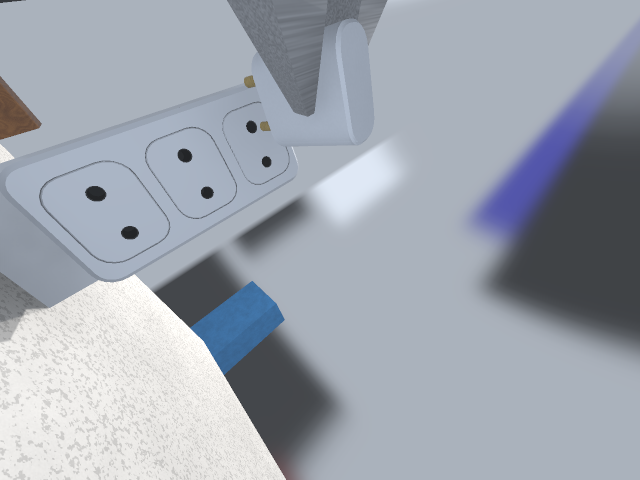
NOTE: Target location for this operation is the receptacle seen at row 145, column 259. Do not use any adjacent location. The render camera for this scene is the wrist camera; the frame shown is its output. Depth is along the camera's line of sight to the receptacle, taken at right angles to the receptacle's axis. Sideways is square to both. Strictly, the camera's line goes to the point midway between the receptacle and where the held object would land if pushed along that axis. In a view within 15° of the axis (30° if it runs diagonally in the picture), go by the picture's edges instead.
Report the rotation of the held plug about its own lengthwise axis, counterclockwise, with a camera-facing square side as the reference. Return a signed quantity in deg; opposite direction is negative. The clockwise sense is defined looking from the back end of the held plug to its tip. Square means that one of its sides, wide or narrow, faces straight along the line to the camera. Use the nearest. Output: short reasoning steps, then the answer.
Across its tip, its midline runs from [245, 77] to [264, 130]
Square to the camera, that would run from [248, 76] to [261, 131]
So it's rolled about 8° counterclockwise
=> 8
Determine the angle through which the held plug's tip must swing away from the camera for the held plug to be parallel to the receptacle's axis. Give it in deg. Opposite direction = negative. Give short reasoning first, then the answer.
If it were straight, the held plug would be seen about 28° from end-on
It's seen about 40° from end-on
Its back end leans 40 - 28 = 12° farther from the camera, so its tip points closer to the camera
=> 12
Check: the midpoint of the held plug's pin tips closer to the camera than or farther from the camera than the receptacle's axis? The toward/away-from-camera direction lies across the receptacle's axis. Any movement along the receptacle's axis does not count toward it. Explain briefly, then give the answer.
Tip at [255, 105], receptacle at [259, 145]
Gap along the axis ≈ 10.8 mm
Pushed straight in, it lands at [245, 108]
Its miss has a component of 3.6 px closer to the camera
Scale that way ≈ 1.72 px/mm
Offset = 3.6 / 1.72 = 2.1 mm
=> Closer
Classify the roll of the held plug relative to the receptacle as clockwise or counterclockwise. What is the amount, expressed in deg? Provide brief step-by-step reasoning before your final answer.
Across its tip, its midline runs from [245, 77] to [264, 130]
Matched to the receptacle, that would run from [245, 77] to [264, 130]
So it's rolled about 0°
=> 0°
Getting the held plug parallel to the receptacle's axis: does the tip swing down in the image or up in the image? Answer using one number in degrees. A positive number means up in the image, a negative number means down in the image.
-4
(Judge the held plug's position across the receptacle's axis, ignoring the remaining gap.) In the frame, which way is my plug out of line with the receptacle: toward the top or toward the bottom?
top
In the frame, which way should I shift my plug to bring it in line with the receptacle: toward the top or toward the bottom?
bottom
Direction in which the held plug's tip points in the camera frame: [-0.79, -0.21, 0.58]
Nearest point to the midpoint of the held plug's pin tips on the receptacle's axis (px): [269, 144]
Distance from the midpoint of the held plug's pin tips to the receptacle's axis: 18.1 mm
